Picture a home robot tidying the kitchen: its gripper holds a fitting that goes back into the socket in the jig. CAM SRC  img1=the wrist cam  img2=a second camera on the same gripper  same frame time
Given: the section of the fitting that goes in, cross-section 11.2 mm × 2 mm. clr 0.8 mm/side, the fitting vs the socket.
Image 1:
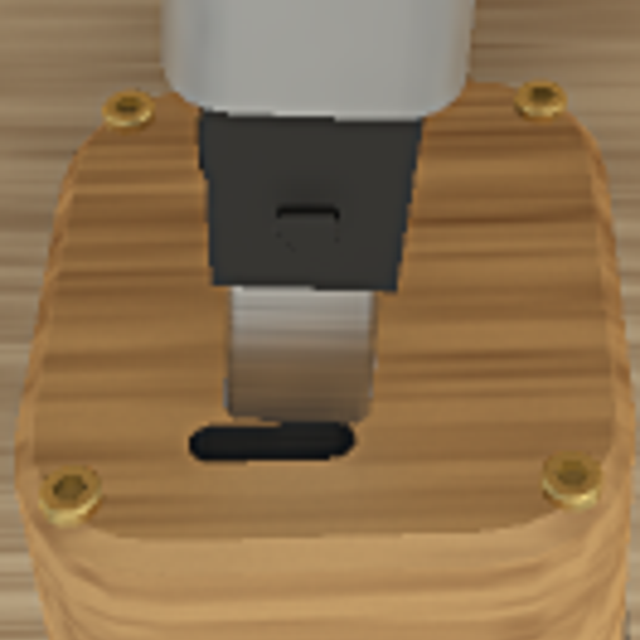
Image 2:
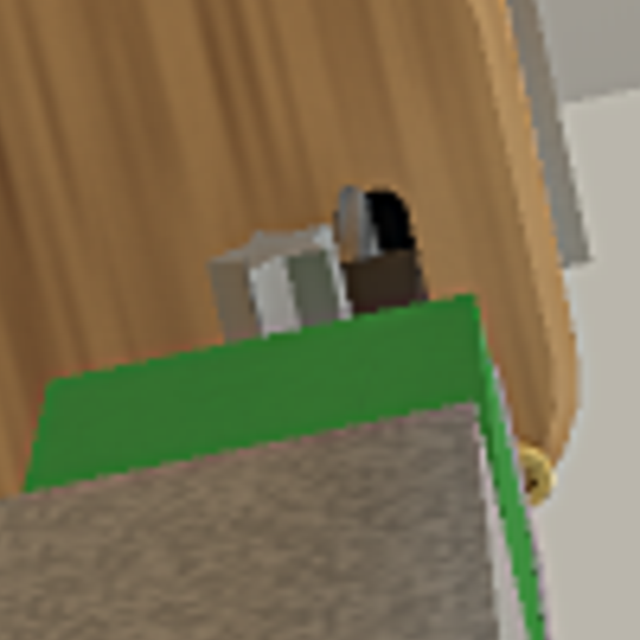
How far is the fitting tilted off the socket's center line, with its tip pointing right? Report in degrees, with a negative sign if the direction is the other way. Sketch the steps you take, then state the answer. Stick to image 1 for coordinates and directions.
Tip at (297,411)
30 mm back along its center line: (312,120)
If it were straight, that would be at (272,121)
The difference has a component of 40.1 px right
At about 14.9 px/mm, that's 40.1 / 14.9 = 2.7 mm
Its back end leans asin(2.7 / 30) = 5° that way, so its tip points left
Answer: -5
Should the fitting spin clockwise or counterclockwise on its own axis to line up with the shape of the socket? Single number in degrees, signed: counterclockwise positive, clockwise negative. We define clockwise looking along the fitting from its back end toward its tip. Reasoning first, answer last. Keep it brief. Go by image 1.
Across its tip, its midline runs from (228,409) to (365,413)
Matched to the socket, that would run from (228,409) to (365,413)
So it's rolled about 0°
Answer: 0
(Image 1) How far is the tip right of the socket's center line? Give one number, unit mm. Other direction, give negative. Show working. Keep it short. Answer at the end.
Tip at (297,411), socket at (272,441)
Gap along the axis ≈ 1.6 mm
Pushed straight in, it lands at (298,425)
Its miss has a component of 27.9 px right
Scale that way ≈ 13.23 px/mm
Offset = 27.9 / 13.23 = 2.1 mm
Answer: 2.1
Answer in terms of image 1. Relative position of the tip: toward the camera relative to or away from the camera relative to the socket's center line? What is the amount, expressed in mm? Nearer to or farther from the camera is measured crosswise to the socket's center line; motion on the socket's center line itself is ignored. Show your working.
Image 1: tip at (297,411), socket at (272,441)
Image 2: tip at (367,268), socket at (396,281)
Let g be the gap along the axis, d the offset away from image 1's camera, and s the offset to the right in image 1
s ≈ 2.1 mm
In image 1 it looks 2.0 mm out along the axis: 0.63 g + 0.78 d - 0.01 s = 2.0
In image 2 it looks -1.8 mm across the axis (right is positive): -0.96 d - 0.28 s = -1.8
Solving: g = 1.6 mm, d = 1.3 mm
Answer: away, 1.3 mm
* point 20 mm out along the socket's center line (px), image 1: (254,258)
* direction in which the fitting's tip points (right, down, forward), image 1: [-0.09, 0.81, 0.59]
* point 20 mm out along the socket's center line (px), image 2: (403,424)
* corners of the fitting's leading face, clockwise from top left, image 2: (334,193), (363,187), (399,342), (370,348)
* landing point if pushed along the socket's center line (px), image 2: (366,258)
